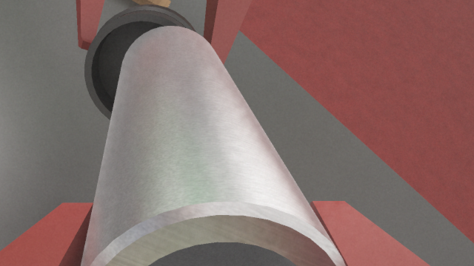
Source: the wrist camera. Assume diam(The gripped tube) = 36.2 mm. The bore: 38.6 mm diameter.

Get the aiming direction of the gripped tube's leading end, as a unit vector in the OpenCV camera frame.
[-0.09, -0.43, 0.90]
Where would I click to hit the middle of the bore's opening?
[143, 75]
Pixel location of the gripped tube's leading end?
[171, 77]
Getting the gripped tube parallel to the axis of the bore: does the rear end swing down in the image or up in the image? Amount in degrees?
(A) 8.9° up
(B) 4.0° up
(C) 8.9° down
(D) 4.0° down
B
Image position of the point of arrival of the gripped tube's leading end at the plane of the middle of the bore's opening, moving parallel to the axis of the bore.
[171, 74]
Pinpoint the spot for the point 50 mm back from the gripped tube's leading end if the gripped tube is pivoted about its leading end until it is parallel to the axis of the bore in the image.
[165, 114]
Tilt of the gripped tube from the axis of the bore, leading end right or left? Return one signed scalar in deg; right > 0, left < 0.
-4.4
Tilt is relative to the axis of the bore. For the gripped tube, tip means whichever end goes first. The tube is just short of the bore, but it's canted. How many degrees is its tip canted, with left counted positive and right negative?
+4.4°
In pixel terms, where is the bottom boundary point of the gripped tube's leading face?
[171, 124]
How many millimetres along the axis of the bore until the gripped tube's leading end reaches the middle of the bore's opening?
Hard to tell from nearly end-on: probably 0 to 9 mm. A side view would help.
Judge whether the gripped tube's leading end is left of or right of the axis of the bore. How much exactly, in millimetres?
right, 10.3 mm
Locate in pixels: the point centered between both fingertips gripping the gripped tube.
[202, 216]
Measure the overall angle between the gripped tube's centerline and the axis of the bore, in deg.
5.9°
